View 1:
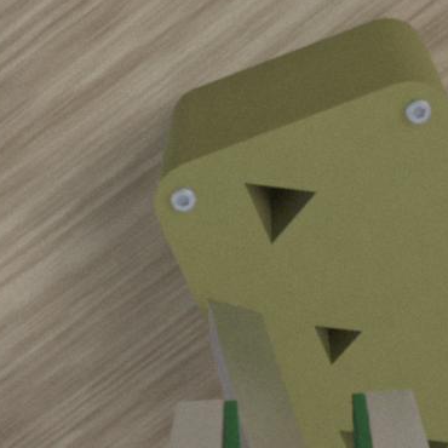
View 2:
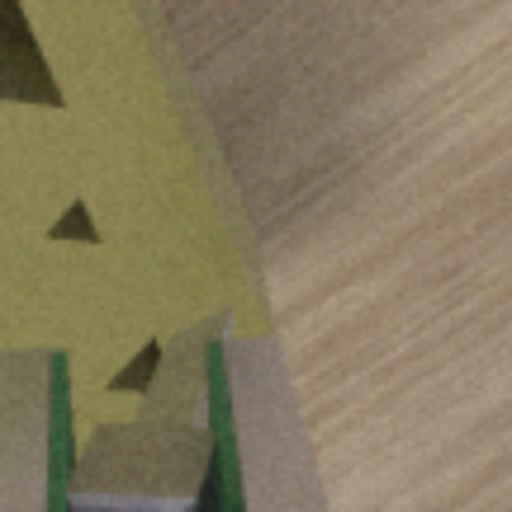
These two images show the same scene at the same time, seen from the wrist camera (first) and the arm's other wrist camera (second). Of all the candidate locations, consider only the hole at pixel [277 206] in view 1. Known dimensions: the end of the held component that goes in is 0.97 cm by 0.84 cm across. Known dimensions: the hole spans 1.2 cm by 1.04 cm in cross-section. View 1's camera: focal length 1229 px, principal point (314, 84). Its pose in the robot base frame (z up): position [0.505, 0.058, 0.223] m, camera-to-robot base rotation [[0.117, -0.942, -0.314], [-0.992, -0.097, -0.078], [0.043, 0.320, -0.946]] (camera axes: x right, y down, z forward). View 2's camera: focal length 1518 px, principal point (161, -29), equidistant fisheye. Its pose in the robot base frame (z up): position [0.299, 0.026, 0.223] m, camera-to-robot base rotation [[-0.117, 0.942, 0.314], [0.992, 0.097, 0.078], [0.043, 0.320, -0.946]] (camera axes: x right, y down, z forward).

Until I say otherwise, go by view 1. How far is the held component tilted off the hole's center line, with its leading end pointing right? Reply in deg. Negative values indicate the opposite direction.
-12
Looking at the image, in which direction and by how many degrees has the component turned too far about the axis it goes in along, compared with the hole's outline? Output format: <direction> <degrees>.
clockwise 19
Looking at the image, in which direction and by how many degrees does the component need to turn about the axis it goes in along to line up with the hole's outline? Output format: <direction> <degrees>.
counterclockwise 19
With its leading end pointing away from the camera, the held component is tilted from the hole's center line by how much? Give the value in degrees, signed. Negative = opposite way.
-11
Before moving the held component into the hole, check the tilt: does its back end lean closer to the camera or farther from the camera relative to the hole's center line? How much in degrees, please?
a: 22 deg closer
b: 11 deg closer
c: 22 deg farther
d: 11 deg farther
d
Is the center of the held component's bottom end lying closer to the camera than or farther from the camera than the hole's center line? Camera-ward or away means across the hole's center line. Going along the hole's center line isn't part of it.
Farther
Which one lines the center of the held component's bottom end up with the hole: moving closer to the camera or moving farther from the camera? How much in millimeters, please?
Closer, 14.1 mm
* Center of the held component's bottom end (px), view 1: (226, 318)
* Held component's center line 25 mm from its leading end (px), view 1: (259, 431)
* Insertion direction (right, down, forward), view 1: [-0.04, -0.32, 0.95]
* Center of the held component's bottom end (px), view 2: (211, 337)
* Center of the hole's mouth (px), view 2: (146, 374)
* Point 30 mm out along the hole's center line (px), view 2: (154, 501)
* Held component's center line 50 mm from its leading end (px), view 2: (147, 509)
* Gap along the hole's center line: 11.8 mm
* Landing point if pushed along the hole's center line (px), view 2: (205, 293)
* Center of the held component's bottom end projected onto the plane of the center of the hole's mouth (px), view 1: (228, 283)
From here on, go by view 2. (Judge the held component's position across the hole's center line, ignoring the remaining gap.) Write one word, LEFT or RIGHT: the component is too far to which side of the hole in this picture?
RIGHT
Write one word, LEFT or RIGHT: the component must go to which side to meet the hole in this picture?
LEFT
